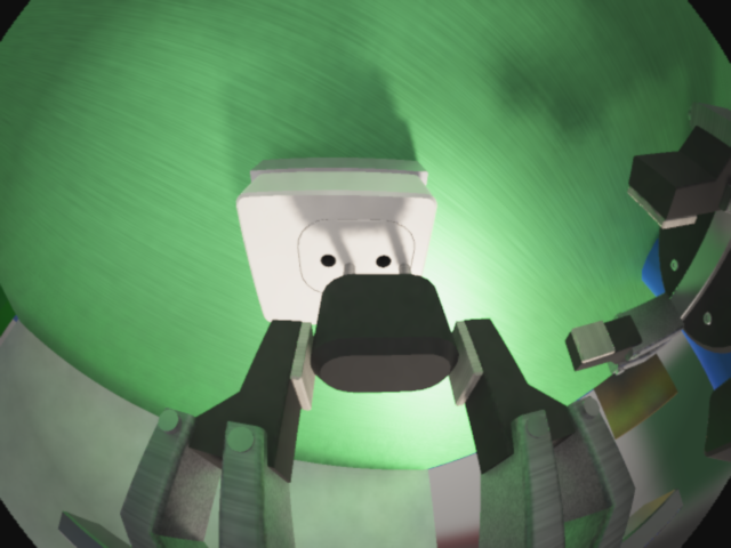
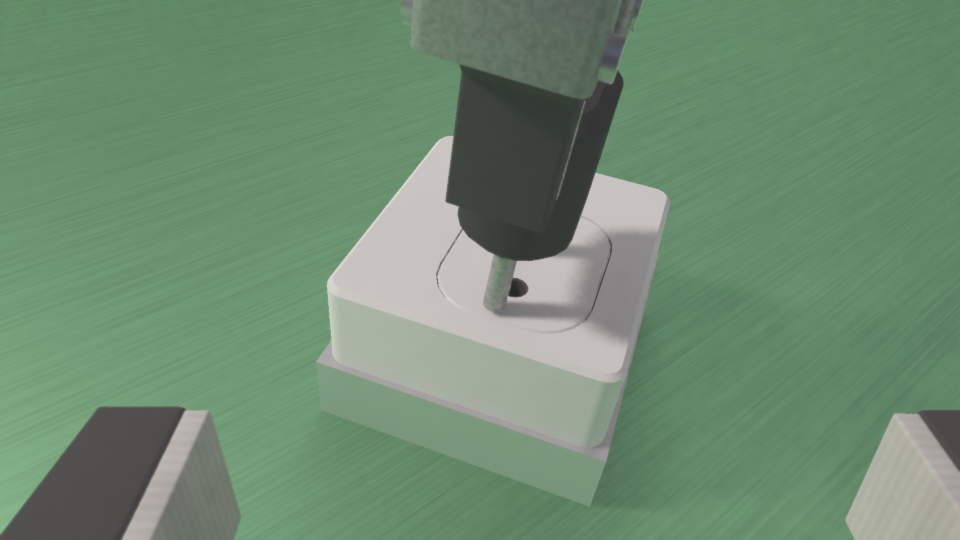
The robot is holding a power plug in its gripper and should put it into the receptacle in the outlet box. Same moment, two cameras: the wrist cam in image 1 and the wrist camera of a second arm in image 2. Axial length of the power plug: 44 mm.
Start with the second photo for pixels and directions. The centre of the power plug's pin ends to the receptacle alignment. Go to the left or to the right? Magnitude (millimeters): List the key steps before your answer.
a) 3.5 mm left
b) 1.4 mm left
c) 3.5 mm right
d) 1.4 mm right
Tip at (507,275), receptacle at (527,258)
Gap along the axis ≈ 0.5 mm
Pushed straight in, it lands at (506,277)
Its miss has a component of 17.5 px to the left
Scale that way ≈ 4.93 px/mm
Offset = 17.5 / 4.93 = 3.5 mm
Answer: c
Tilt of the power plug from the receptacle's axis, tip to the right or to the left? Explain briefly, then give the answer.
Tip at (507,275)
10 mm back along its center line: (516,236)
If it were straight, that would be at (513,236)
The difference has a component of 3.9 px to the right
At about 5.27 px/mm, that's 3.9 / 5.27 = 0.7 mm
Its tail end leans asin(0.7 / 10) = 4° that way, so its tip points to the left
Answer: left
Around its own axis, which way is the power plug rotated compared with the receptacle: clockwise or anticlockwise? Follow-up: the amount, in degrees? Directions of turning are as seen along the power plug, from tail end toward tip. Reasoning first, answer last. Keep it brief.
Across its tip, its midline runs from (497,272) to (517,278)
Matched to the receptacle, that would run from (497,272) to (517,279)
So it's rolled about 2° anticlockwise
Answer: anticlockwise, 2°
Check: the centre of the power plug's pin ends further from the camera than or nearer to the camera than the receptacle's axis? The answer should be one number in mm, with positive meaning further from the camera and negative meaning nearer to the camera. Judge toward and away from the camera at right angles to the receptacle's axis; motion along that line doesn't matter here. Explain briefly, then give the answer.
The second photo: tip at (507,275), receptacle at (527,258)
The first photo: tip at (377,267), receptacle at (356,261)
Let g be the gap along the axis, d the offset away from the second photo's camera, and s the offset to the right in the second photo
s ≈ -3.5 mm
In the second photo it looks -4.0 mm out along the axis: 0.76 g + 0.64 d + 0.01 s = -4.0
In the first photo it looks 7.2 mm across the axis (right is positive): -0.99 d - 0.15 s = 7.2
Solving: g = 0.5 mm, d = -6.7 mm
Answer: -6.7
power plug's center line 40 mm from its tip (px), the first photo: (385,362)
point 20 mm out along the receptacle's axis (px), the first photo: (357,302)
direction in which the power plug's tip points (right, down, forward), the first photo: [0.00, -0.55, 0.83]
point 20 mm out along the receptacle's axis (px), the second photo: (541,178)
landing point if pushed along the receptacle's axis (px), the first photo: (376,266)
